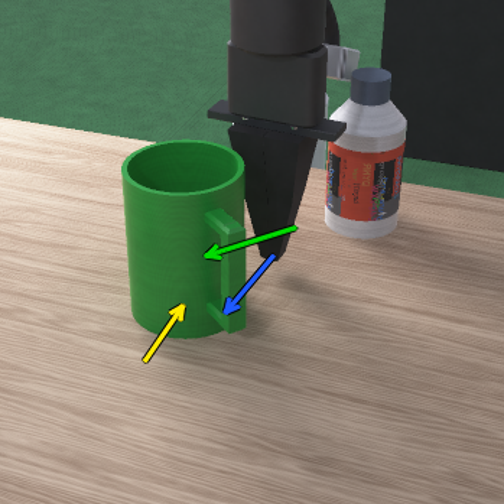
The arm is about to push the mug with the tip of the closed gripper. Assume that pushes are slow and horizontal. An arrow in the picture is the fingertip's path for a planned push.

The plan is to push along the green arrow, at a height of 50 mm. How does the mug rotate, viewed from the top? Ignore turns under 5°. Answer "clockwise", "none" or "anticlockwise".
clockwise
